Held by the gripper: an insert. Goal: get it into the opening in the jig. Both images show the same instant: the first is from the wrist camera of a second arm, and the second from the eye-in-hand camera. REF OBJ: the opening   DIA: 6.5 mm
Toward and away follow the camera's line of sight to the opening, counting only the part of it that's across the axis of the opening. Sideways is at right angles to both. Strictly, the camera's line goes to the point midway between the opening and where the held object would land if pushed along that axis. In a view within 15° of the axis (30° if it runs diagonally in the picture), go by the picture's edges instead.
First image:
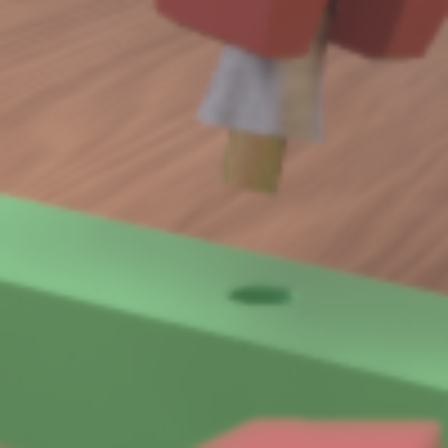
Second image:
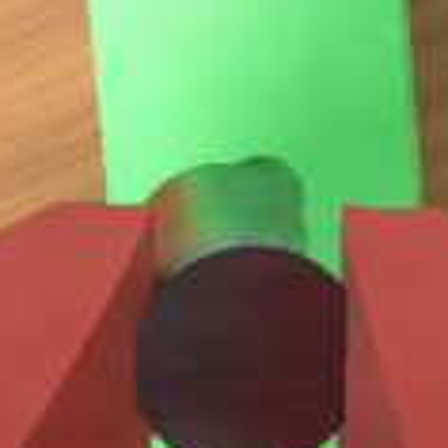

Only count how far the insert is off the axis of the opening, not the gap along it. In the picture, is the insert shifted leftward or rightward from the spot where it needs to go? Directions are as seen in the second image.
It's shifted leftward.
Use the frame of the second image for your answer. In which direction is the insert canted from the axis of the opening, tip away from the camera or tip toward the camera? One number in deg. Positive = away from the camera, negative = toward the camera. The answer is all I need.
+8
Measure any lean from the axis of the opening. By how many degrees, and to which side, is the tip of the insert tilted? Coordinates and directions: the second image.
12° to the left
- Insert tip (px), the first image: (248, 189)
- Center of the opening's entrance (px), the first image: (261, 294)
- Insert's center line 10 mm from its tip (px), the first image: (267, 89)
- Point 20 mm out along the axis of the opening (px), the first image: (268, 97)
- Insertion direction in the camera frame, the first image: [-0.07, 0.98, 0.19]
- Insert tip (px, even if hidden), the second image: (211, 231)
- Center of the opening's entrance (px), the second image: (262, 195)
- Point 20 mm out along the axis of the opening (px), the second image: (220, 275)
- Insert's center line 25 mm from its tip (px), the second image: (248, 354)
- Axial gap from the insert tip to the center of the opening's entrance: 11.1 mm
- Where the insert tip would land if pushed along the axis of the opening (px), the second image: (235, 192)
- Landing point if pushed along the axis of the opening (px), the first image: (244, 298)
